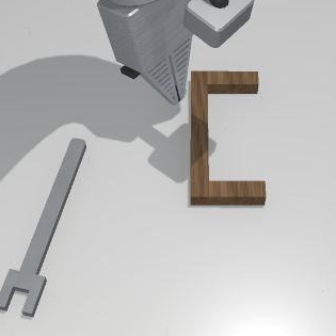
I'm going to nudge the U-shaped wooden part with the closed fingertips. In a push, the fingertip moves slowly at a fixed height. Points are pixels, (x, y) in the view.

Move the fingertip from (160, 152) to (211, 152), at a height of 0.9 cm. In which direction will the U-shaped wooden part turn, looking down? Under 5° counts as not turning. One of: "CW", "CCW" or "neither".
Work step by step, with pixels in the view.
In the view, it goes mostly right.
The center of mass is at (213, 134).
The push's line passes below the center of mass.
Pushing right, below the center of mass, turns it counterclockwise.
Answer: CCW
